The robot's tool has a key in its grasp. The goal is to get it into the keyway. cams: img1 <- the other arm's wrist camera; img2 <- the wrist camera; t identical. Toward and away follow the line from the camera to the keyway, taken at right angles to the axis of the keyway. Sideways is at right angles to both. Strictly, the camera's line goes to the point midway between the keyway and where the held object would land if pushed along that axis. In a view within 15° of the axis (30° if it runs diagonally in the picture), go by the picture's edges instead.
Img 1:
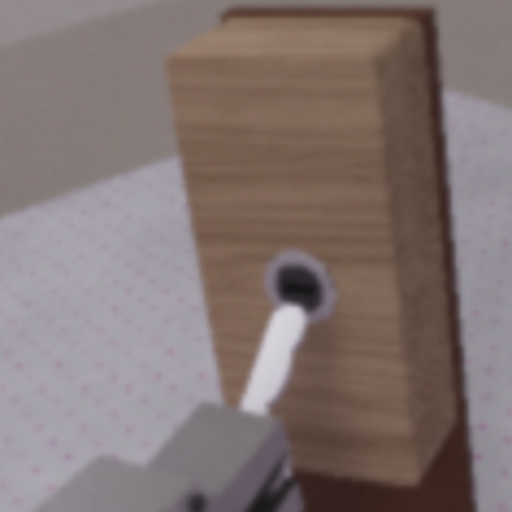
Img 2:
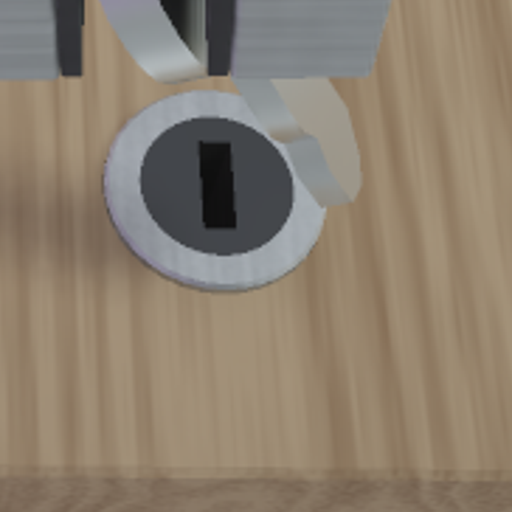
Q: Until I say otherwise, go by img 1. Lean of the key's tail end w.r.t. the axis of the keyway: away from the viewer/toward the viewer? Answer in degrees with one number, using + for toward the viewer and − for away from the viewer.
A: -23

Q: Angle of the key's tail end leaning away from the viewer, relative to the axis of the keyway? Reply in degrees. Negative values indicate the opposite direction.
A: +23

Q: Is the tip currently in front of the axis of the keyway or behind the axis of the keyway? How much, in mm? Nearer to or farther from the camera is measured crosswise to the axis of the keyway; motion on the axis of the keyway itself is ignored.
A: In front, 12 mm

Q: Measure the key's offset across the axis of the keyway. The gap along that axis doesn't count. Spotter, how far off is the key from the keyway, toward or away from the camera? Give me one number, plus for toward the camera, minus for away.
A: +12 mm

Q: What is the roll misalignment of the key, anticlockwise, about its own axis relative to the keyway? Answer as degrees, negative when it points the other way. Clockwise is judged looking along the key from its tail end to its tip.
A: -2

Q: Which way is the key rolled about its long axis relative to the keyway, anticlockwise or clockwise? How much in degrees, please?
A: Clockwise, 2°

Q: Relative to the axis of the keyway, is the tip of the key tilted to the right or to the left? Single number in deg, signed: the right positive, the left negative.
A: -21

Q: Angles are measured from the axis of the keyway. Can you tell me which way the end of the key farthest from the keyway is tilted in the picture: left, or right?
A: Right
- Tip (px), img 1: (295,308)
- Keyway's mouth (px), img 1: (299,288)
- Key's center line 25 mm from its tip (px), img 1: (264,396)
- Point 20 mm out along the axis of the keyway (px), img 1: (266,323)
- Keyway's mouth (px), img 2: (217,185)
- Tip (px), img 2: (345,173)
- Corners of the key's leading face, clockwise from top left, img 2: (329,162), (359,156), (361,185), (330,190)
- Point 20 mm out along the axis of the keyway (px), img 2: (259,76)
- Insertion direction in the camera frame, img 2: [-0.16, 0.48, 0.86]
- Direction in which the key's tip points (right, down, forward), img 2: [0.37, 0.43, 0.82]
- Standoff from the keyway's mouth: 21 mm
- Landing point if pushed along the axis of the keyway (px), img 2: (290,282)
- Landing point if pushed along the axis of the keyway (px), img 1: (329,270)

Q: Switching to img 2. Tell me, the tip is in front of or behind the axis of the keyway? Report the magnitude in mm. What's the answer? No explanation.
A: In front, 6 mm

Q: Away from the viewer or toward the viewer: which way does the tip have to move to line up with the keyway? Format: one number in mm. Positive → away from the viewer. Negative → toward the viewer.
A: +6
